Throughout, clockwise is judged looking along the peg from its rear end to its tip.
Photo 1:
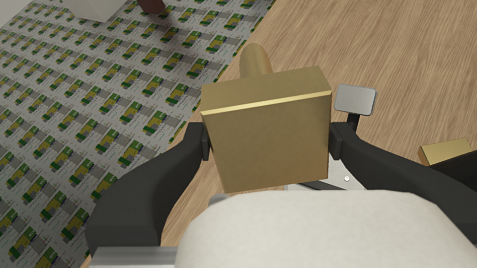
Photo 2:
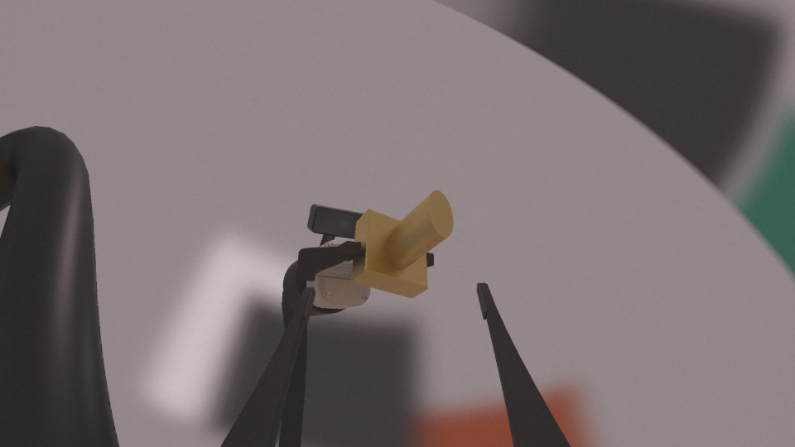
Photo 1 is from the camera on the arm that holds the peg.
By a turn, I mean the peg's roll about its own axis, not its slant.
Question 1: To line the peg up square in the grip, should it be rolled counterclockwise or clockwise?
clockwise
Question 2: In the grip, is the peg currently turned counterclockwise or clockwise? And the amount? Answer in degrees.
counterclockwise, 9°
